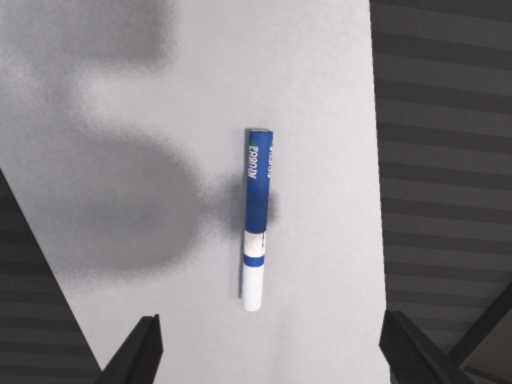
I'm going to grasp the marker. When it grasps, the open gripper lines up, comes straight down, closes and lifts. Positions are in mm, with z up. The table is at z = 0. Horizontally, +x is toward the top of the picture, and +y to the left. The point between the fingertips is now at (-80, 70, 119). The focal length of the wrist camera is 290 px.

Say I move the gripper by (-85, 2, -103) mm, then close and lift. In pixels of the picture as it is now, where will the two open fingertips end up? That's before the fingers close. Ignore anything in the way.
(205, 315) and (307, 313)

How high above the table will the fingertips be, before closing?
15 mm

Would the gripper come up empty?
Yes

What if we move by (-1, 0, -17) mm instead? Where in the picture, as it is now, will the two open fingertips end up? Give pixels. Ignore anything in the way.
(172, 301) and (363, 297)

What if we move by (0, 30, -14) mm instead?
(95, 308) and (294, 304)
